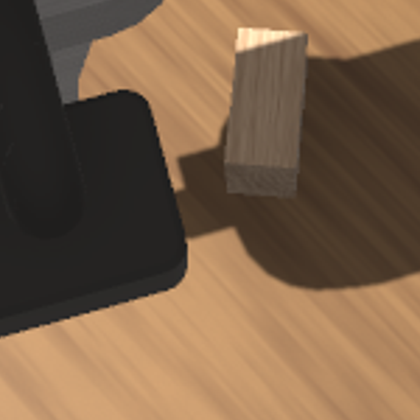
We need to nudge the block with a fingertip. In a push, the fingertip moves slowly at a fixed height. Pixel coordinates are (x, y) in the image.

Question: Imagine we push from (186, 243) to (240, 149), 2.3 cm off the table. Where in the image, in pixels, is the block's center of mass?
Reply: (267, 113)

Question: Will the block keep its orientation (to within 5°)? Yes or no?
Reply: Yes
